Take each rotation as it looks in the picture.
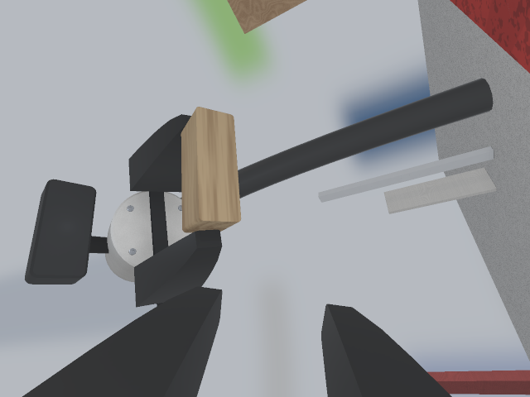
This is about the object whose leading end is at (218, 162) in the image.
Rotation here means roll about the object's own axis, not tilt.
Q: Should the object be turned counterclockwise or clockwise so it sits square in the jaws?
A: counterclockwise
